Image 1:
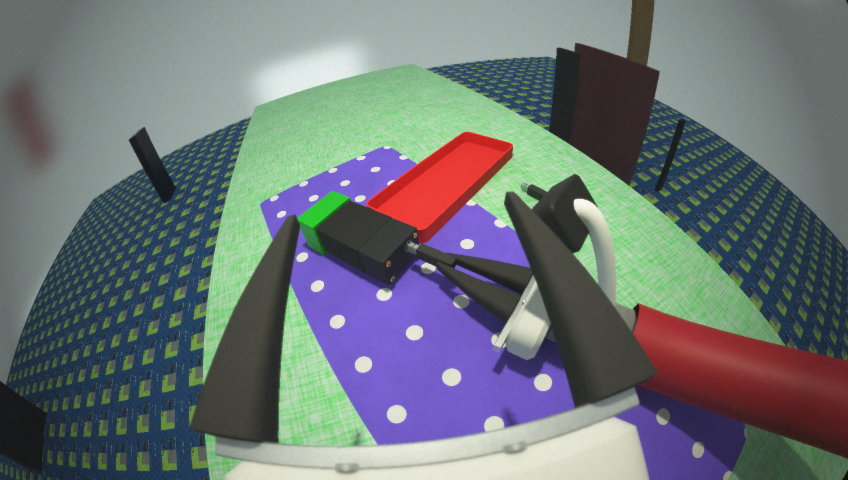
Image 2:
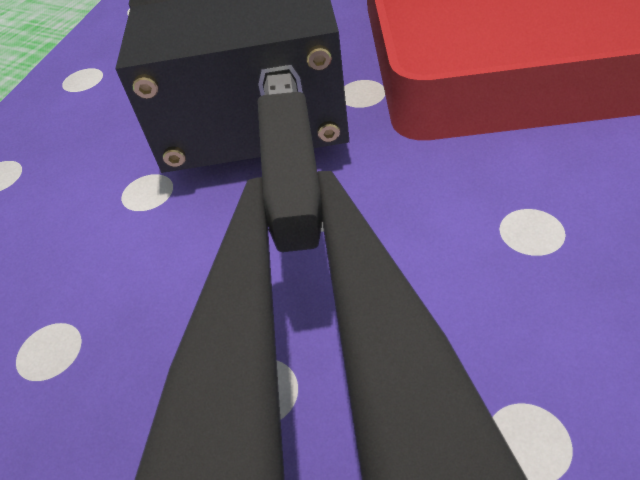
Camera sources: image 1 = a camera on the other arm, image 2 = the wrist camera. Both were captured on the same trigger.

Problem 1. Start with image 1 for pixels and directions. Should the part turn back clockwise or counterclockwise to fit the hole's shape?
counterclockwise
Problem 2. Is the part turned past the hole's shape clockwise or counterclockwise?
clockwise
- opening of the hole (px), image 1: (408, 245)
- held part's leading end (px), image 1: (409, 246)
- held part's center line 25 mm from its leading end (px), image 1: (430, 255)
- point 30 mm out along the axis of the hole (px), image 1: (434, 257)
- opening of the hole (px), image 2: (279, 84)
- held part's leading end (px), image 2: (280, 86)
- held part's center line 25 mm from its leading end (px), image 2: (287, 150)
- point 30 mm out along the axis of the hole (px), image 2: (288, 162)
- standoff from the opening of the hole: 0.10 cm
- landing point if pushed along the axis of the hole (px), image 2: (279, 84)
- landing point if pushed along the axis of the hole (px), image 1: (408, 245)
